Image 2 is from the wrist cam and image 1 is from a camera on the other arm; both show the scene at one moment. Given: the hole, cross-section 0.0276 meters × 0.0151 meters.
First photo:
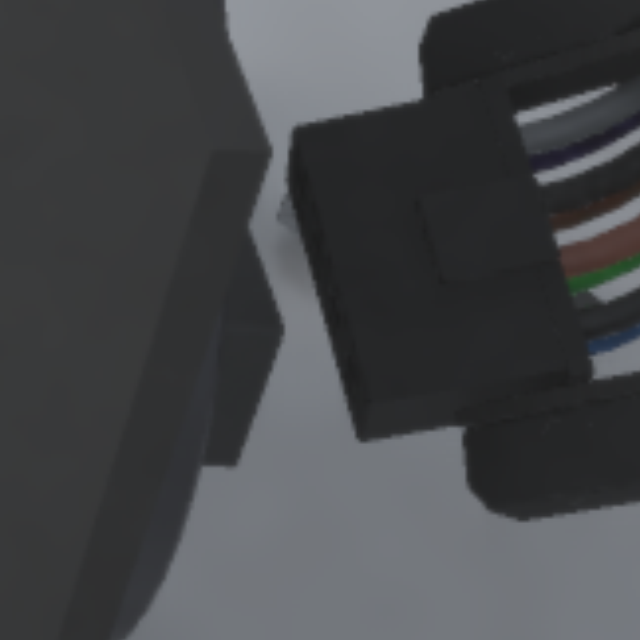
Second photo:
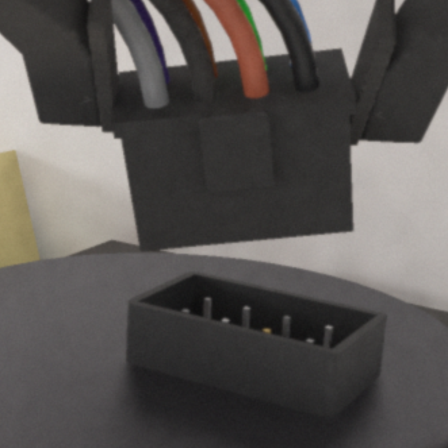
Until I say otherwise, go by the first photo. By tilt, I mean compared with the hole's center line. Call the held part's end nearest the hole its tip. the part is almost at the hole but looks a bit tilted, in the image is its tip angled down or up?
its tip is angled down.
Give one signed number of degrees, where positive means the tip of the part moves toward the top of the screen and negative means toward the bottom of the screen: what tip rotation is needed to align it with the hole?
14.2
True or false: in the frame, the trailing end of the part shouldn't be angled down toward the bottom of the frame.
False
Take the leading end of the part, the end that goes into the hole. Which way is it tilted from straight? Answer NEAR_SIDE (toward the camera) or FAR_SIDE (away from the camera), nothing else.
FAR_SIDE
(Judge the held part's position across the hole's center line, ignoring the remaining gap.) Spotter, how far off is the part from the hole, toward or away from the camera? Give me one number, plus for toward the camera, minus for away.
-5.5 mm
